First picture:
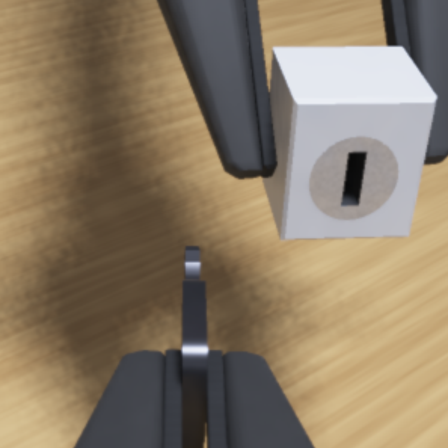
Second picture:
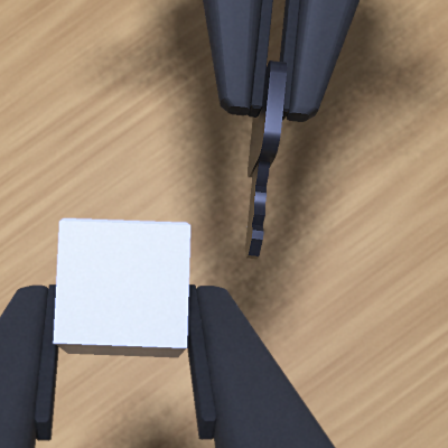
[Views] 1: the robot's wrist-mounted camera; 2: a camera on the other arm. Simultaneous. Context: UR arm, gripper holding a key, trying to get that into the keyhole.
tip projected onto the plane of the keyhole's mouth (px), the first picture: [191, 257]
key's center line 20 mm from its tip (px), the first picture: [192, 326]
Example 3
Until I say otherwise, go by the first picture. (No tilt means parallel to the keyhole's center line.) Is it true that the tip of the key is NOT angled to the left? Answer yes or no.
yes
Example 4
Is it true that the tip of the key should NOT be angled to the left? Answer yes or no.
no
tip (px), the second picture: [252, 257]
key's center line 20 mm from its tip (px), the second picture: [261, 167]
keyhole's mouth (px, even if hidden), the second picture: [127, 238]
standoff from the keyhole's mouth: 0 mm
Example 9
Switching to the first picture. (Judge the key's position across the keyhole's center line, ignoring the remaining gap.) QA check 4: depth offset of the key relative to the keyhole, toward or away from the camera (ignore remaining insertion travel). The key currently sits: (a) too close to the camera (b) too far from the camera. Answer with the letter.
b
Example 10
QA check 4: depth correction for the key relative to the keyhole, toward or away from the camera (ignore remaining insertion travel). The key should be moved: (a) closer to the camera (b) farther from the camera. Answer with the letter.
a
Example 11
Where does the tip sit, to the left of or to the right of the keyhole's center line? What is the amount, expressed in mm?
left, 30 mm
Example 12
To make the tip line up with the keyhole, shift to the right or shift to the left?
right
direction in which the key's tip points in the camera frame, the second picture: [-0.12, 0.99, -0.11]
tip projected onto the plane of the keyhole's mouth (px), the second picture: [252, 258]
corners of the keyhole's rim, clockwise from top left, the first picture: [348, 151], [367, 151], [358, 205], [340, 206]
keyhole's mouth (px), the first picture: [353, 179]
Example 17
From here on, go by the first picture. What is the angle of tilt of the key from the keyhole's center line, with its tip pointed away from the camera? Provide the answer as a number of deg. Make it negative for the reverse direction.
2
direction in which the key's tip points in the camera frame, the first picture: [-0.02, -0.67, 0.75]
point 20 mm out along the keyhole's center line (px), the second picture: [131, 138]
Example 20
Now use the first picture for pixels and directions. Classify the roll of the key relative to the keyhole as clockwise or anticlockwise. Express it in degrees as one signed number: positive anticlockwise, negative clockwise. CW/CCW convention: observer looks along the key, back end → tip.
0
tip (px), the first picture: [191, 258]
